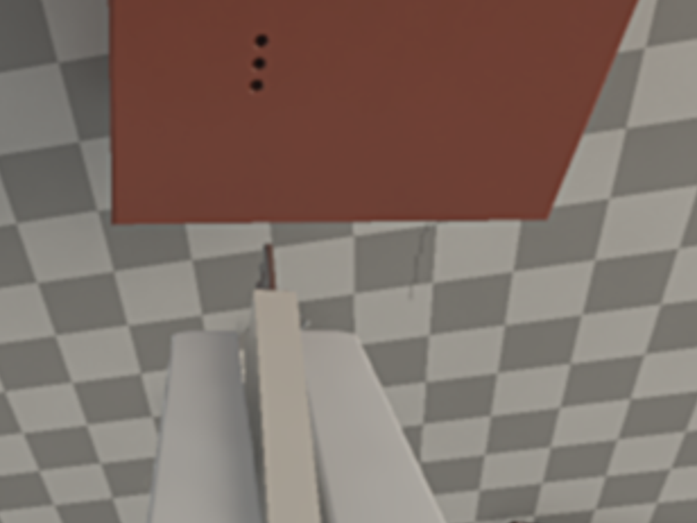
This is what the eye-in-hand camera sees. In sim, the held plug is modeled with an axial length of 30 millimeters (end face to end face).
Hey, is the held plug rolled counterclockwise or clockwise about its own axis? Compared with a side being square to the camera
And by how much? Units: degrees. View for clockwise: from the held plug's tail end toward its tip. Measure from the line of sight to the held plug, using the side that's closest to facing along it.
10° clockwise
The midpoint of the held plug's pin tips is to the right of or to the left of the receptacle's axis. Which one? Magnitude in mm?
3.5 mm left
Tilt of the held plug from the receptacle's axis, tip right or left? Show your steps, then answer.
Tip at (264, 265)
20 mm back along its center line: (277, 449)
If it were straight, that would be at (297, 439)
The difference has a component of 21.5 px left
At about 12.95 px/mm, that's 21.5 / 12.95 = 1.7 mm
Its tail end leans asin(1.7 / 20) = 5° that way, so its tip points right
Answer: right
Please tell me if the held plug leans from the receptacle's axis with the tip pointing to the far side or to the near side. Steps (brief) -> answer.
Tip at (264, 265)
20 mm back along its center line: (277, 449)
If it were straight, that would be at (297, 439)
The difference has a component of 8.2 px to the far side
At about 7.68 px/mm, that's 8.2 / 7.68 = 1.1 mm
Its tail end leans asin(1.1 / 20) = 3° that way, so its tip points to the near side
Answer: near side
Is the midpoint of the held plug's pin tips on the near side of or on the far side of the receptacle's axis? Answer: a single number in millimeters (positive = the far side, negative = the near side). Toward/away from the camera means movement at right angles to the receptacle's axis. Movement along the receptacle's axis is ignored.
9.3
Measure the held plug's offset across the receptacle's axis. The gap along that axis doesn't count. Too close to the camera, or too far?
Too far.
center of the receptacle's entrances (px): (258, 64)
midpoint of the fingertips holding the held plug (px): (260, 343)
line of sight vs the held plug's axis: 46°
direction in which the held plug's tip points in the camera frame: [0.05, -0.74, 0.67]
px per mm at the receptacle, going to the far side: 8.6
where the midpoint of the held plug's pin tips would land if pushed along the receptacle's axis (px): (241, 145)
